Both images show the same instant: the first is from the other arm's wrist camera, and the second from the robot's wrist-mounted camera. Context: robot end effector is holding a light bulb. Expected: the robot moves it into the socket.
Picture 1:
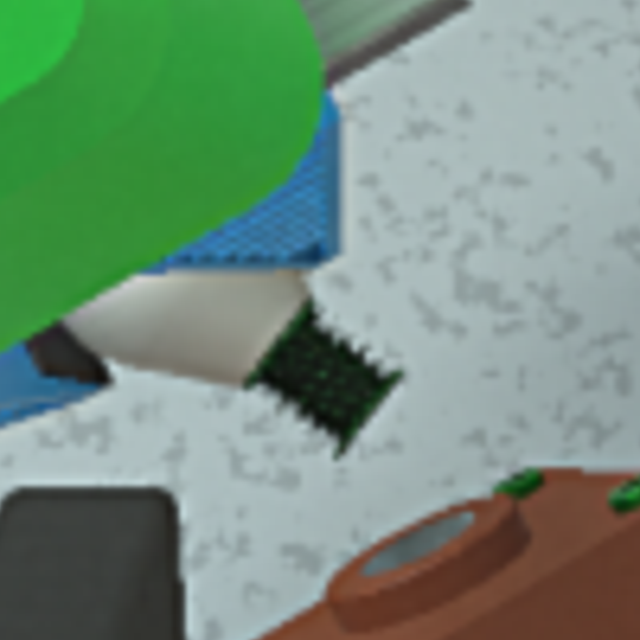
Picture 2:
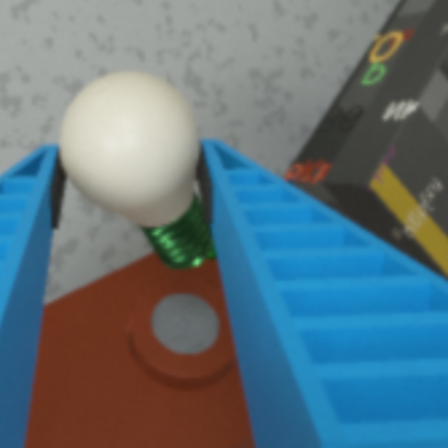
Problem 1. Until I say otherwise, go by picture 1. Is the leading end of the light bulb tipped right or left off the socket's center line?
right
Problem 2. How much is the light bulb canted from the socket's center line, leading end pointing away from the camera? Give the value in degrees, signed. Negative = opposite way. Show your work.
If it were straight, the light bulb would be seen about 80° from end-on
It's seen about 90° from end-on
Its back end leans 90 - 80 = 10° farther from the camera, so its leading end points closer to the camera
Answer: -10
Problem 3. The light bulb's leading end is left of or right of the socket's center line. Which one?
right
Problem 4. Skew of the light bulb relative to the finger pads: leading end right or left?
right
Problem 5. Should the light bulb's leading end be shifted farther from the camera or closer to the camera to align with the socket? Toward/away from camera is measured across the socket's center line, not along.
closer
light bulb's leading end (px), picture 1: [372, 416]
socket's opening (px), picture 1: [417, 543]
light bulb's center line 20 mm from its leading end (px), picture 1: [211, 292]
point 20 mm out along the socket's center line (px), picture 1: [325, 362]
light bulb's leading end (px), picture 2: [187, 245]
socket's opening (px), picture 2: [185, 322]
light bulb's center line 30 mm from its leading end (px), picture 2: [120, 125]
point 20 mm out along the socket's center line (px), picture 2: [196, 249]
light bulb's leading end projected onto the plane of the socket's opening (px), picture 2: [181, 287]
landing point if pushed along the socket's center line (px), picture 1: [425, 521]
